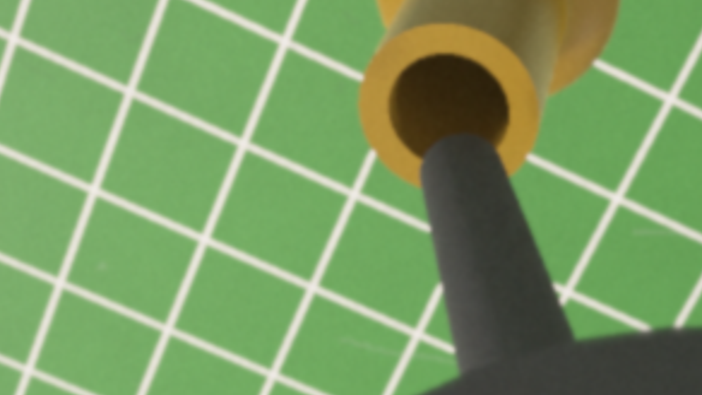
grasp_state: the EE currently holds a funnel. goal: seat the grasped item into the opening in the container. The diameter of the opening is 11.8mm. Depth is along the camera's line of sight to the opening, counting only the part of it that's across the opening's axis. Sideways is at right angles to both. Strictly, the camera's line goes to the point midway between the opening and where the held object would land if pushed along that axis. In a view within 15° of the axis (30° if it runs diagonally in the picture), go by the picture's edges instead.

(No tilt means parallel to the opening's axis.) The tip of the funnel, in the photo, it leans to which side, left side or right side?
left
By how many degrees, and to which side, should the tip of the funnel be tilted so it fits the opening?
15° to the right
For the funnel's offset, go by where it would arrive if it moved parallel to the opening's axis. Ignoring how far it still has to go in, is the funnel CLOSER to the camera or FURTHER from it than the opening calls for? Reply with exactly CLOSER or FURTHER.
FURTHER
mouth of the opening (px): (449, 111)
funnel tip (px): (461, 173)
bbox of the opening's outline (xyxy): [388, 53, 509, 167]
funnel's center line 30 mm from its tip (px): (510, 332)
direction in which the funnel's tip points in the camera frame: [-0.22, -0.50, 0.84]
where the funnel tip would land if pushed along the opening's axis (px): (473, 140)
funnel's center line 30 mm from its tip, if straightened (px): (408, 327)
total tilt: 15°
